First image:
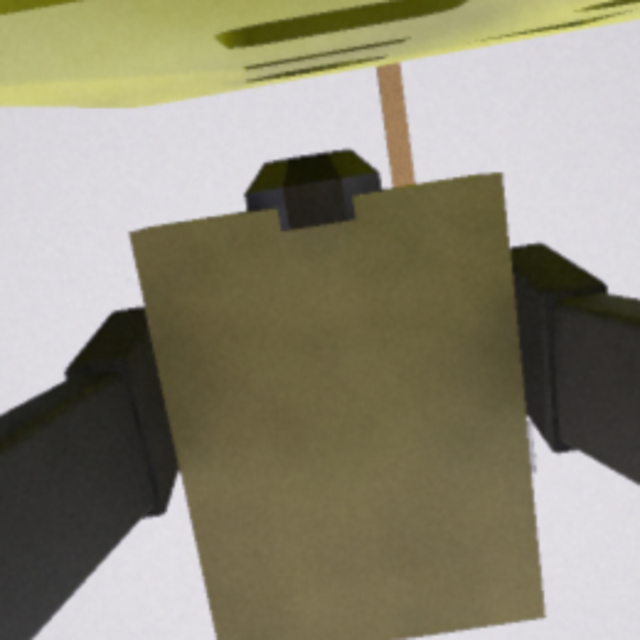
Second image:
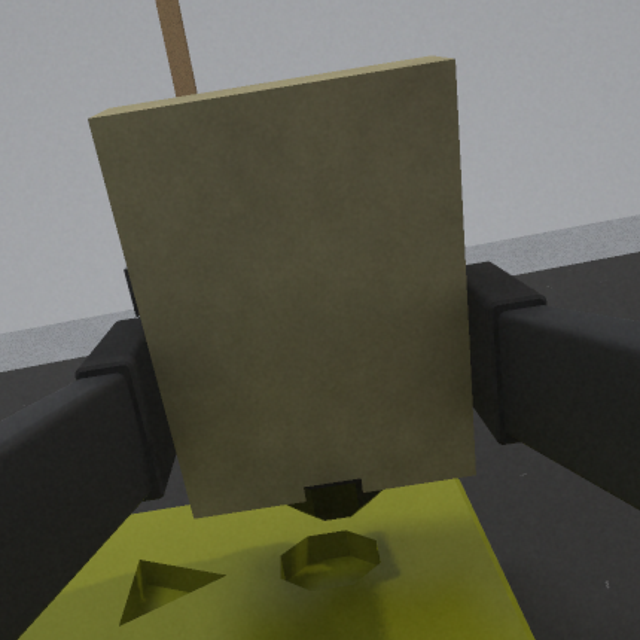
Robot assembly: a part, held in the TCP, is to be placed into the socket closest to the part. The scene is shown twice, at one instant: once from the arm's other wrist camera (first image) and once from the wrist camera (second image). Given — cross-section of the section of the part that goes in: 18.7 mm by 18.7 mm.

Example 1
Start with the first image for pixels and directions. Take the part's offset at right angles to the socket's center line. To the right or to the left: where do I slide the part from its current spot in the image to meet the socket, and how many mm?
To the right, 3.0 mm
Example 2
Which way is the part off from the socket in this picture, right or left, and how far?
Left, 3.0 mm
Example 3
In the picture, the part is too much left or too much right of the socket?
Too much left
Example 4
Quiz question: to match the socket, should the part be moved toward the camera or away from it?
Toward it
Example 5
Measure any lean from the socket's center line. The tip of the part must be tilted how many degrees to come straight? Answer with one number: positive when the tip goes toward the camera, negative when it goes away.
+4.4°
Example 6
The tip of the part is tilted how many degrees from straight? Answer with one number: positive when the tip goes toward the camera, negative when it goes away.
-4.4°
